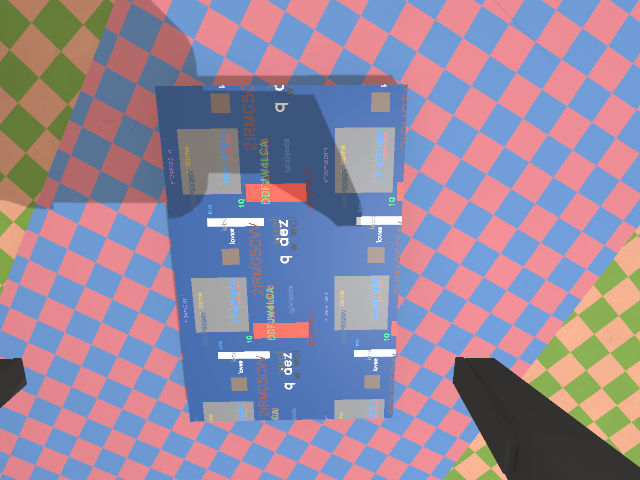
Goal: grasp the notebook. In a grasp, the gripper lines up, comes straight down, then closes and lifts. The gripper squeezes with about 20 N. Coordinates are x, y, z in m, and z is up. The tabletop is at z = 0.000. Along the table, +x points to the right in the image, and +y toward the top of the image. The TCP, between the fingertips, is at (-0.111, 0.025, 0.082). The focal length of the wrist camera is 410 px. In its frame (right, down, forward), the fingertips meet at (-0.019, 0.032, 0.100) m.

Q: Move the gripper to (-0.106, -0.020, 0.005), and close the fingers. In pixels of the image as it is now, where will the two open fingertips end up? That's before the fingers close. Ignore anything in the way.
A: (169, 360) and (399, 360)

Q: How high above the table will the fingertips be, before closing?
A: 0.005 m

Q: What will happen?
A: It's held firmly, and lifts cleanly.
